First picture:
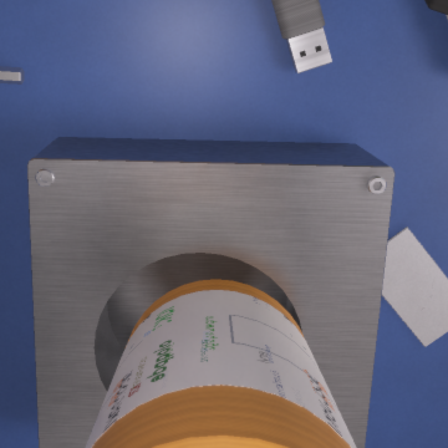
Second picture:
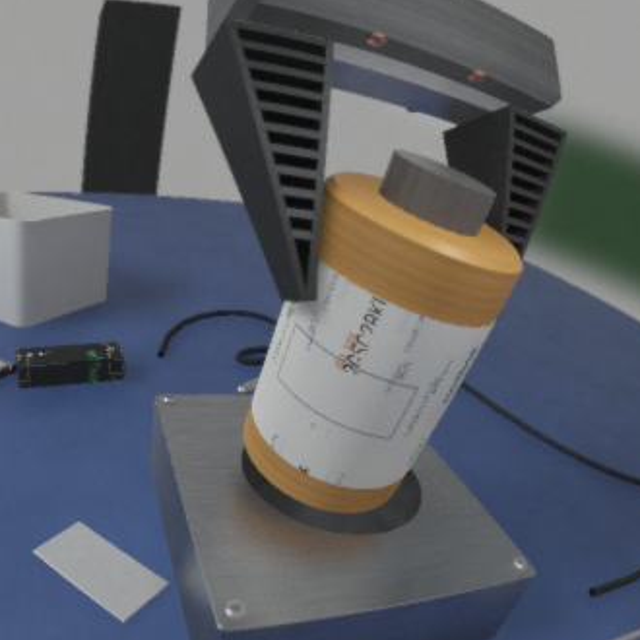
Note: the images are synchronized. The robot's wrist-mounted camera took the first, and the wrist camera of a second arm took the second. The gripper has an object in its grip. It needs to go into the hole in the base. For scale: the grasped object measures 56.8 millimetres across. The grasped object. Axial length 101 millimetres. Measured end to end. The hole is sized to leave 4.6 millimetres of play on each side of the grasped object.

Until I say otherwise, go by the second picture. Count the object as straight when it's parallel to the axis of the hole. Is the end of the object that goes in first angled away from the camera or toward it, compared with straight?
away

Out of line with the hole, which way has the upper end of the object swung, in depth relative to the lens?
Toward the lens

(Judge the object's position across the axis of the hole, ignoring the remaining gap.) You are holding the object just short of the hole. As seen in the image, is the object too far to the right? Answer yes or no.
No

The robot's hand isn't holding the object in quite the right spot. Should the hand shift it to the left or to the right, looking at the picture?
It should shift it to the right.

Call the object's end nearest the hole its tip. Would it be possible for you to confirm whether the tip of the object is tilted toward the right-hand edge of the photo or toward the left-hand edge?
It is tilted toward the left-hand edge.

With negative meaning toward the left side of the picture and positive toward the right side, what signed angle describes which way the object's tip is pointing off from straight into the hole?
-8°

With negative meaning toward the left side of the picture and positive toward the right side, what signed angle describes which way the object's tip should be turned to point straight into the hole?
+8°
